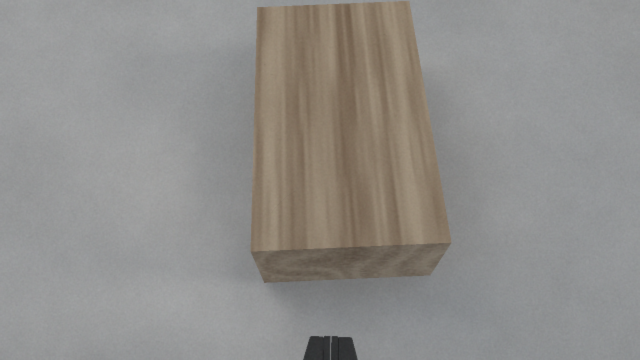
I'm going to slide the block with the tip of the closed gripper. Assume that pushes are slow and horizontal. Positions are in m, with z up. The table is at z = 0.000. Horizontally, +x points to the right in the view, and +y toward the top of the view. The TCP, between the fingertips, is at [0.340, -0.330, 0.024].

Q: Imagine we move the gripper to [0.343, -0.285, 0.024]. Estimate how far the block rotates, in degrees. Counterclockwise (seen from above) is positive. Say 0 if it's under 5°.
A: 0

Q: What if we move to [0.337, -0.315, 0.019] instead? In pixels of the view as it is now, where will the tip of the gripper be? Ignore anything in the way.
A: [321, 299]

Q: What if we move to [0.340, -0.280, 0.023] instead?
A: [329, 199]
